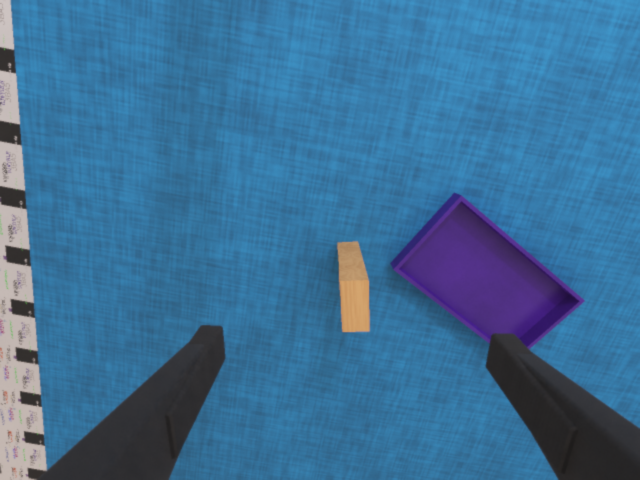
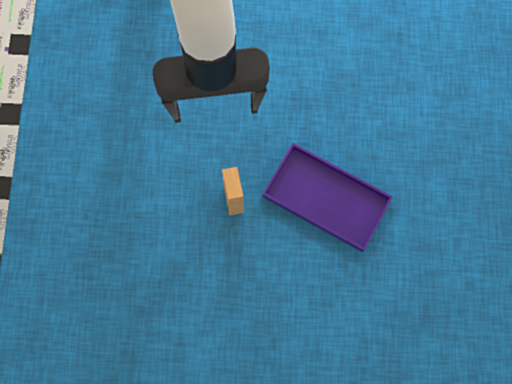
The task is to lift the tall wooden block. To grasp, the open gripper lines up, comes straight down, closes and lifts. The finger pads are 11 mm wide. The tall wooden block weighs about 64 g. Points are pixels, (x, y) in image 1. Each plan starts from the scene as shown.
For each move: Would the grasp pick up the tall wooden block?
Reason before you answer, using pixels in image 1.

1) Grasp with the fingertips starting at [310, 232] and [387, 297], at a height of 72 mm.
Way in: clear.
The fingers overlap it by 32 mm from their tips.
They meet a corner or a slope.
That's too steep for friction to hold.
Answer: No

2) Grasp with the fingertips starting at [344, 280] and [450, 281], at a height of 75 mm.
Way in: a finger hits the tall wooden block at [344, 302].
Answer: No

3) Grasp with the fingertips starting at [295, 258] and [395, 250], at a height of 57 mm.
Way in: clear.
The fingers overlap it by 47 mm from their tips.
Width at the pads: 22 mm
Once gripped, the pads press on it about 15° from head-on.
Weight: about 64 g
Center of mass: [351, 280], 24 mm horizontally from the middle of where it's gripped
The pads can hold that.
Answer: Yes

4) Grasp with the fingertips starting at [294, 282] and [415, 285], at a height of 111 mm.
Way in: clear.
Between the pads: nothing. They close 7 mm short of it.
Answer: No

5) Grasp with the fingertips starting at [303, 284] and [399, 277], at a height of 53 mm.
Way in: clear.
The fingers overlap it by 51 mm from their tips.
Width at the pads: 22 mm
Once gripped, the pads press on it head-on.
Weight: about 64 g
Center of mass: [351, 280], 0 mm horizontally from the middle of where it's gripped
The pads can hold that.
Answer: Yes

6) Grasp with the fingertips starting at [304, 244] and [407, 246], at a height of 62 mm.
Way in: clear.
Between the pads: nothing. They close 9 mm to the side of it.
Answer: No
